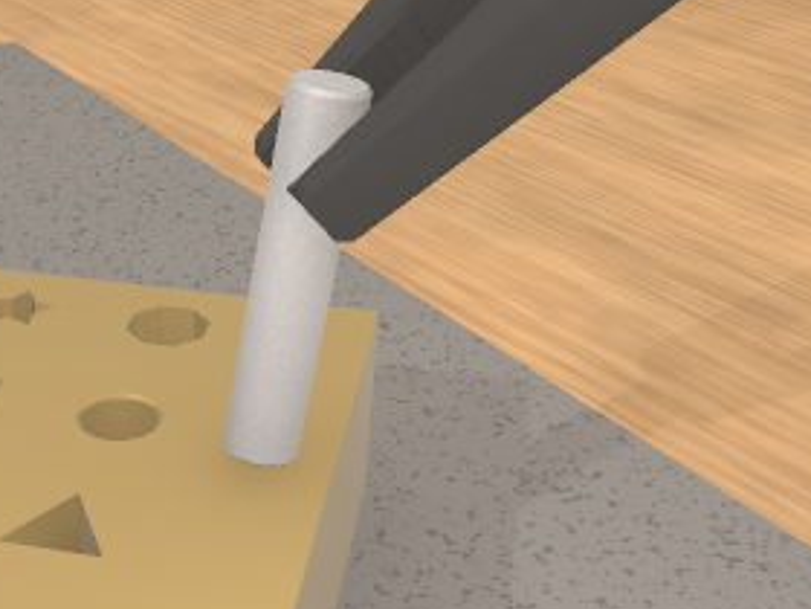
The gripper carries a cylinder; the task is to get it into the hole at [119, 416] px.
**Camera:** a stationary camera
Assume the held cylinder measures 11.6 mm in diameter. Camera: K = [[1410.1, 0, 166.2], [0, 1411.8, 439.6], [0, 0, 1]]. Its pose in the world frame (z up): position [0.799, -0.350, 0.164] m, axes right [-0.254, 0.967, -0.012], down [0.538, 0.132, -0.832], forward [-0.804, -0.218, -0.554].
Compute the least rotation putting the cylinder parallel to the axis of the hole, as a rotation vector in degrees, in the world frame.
[7, 6, 0]
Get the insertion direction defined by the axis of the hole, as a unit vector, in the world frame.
[0.00, 0.00, -1.00]
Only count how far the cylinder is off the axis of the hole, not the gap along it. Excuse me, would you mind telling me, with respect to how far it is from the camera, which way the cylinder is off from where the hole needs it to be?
Too near the camera
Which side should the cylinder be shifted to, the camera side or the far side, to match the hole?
The far side, 12.6 mm.
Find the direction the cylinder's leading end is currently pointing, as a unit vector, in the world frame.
[0.10, -0.12, -0.99]
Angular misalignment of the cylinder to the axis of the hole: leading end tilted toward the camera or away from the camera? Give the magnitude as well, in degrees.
Toward, 4°
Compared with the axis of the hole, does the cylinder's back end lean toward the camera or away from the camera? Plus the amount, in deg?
Away, 4°
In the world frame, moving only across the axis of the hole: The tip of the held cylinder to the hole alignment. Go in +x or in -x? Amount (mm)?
-x, 6.8 mm
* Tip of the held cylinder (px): [259, 449]
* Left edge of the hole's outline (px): [79, 416]
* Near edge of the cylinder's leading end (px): [261, 466]
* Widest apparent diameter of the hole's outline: 80 px
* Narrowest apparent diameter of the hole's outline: 43 px
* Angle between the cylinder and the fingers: 40°
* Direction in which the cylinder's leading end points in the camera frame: [-0.13, 0.86, 0.49]
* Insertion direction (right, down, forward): [0.01, 0.83, 0.55]
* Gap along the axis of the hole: 1.9 mm
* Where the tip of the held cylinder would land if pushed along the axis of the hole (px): [259, 459]
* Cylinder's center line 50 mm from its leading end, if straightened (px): [269, 140]
